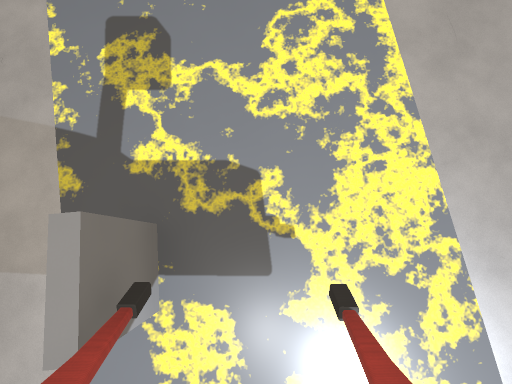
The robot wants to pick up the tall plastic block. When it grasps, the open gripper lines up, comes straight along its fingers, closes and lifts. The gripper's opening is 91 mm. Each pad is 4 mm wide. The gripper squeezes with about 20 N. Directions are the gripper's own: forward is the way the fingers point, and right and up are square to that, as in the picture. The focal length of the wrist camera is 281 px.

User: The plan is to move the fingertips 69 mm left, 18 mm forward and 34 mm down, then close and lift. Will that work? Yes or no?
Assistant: Yes

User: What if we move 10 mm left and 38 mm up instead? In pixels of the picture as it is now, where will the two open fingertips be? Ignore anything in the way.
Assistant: (123, 218) and (313, 220)
